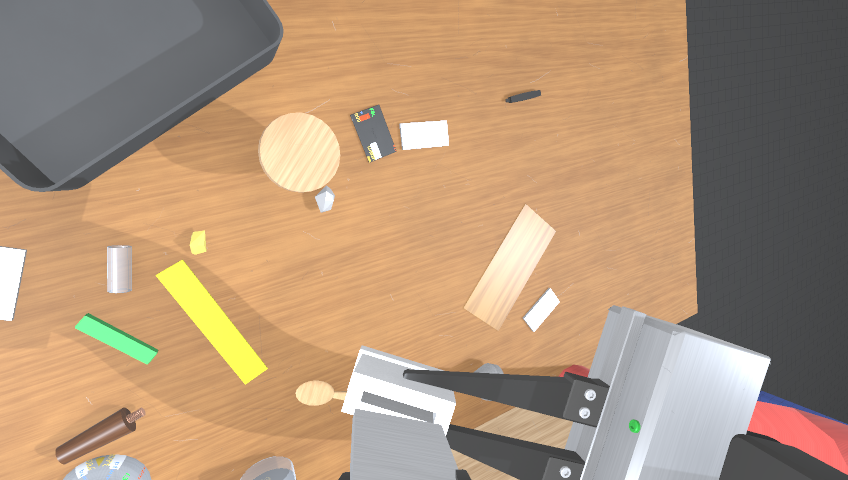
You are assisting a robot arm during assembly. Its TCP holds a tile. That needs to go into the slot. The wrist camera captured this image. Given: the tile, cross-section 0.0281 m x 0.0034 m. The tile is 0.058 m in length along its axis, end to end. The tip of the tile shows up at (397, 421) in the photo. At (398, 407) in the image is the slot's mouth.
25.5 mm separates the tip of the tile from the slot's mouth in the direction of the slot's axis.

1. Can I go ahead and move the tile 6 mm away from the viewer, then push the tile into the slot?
Not yet. Tilt the tile's rear end 8° to the left, pivoting on its tip. Turn it 3° clockwise, as seen from its rear end. Then make that move, and guide it straight in.

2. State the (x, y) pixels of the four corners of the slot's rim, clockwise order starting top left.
(363, 390), (436, 413), (433, 423), (360, 401)

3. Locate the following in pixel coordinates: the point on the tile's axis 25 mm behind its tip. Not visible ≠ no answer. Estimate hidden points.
(405, 468)

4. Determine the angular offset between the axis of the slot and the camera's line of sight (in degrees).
23°

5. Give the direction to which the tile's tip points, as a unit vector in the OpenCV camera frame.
[-0.14, -0.05, 0.99]

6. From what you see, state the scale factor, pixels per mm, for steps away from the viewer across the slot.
2.6

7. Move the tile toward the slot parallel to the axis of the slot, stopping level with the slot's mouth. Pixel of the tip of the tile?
(401, 390)
